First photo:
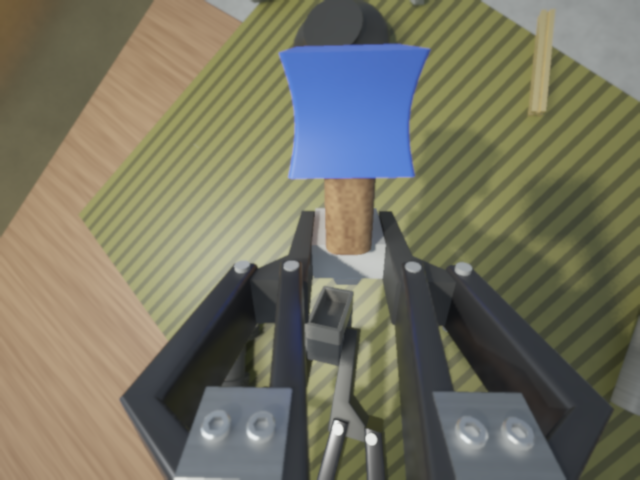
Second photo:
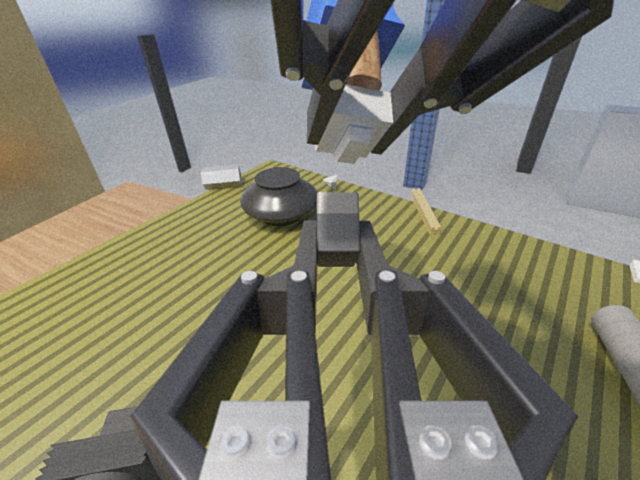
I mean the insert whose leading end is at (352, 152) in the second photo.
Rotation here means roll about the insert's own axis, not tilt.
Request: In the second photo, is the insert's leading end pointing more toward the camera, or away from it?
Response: toward
